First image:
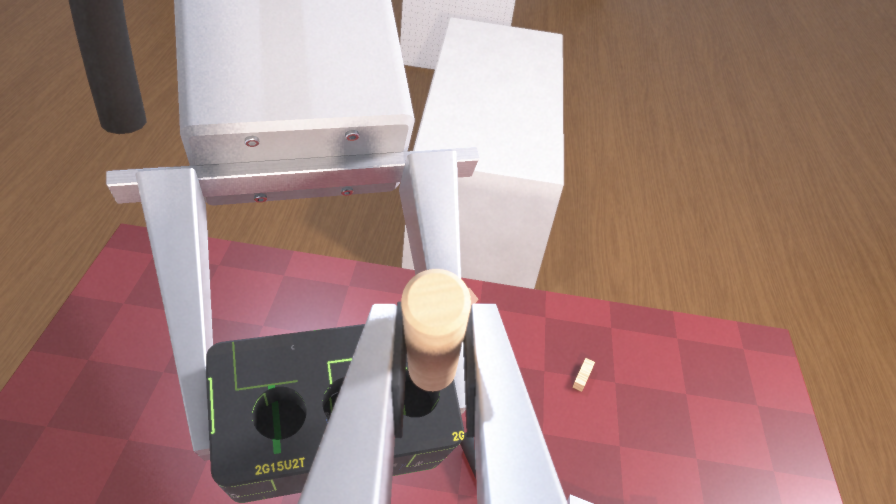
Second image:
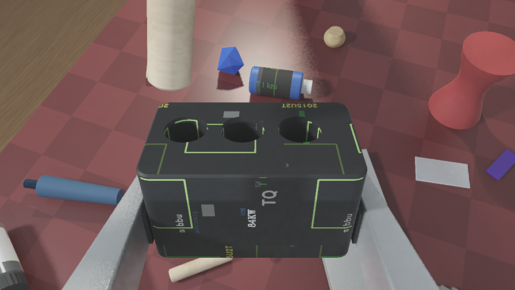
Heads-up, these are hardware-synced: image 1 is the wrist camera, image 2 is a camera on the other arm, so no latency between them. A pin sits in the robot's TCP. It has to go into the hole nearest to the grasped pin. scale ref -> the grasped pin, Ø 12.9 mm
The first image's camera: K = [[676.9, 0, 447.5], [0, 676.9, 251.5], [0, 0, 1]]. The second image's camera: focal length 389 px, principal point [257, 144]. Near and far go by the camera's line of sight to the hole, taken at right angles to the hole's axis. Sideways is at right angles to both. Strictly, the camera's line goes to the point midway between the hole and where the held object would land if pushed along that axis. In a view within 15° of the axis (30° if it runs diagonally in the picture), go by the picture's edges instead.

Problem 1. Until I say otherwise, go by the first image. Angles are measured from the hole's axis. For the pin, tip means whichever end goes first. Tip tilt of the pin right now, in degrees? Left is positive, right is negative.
-5°
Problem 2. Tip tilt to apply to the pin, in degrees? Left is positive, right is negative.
+5°
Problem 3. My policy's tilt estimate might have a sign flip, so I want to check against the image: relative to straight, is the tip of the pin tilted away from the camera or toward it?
The tip is tilted away from the camera.
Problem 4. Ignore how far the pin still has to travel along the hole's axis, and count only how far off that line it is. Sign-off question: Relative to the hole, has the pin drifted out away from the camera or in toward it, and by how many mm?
Out away from the camera, 2.7 mm
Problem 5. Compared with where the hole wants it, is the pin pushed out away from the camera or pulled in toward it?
Pushed out
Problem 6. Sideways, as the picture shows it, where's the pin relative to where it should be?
Too far right
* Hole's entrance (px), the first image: [415, 392]
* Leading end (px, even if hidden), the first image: [432, 367]
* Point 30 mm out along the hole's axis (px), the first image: [430, 362]
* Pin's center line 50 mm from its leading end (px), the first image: [435, 317]
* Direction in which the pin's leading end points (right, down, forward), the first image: [-0.03, 0.36, 0.93]
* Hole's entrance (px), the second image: [185, 128]
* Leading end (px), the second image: [169, 82]
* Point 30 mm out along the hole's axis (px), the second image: [173, 46]
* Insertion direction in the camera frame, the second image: [0.00, 0.78, 0.63]
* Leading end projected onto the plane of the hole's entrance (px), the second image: [177, 131]
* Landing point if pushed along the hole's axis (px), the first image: [422, 386]
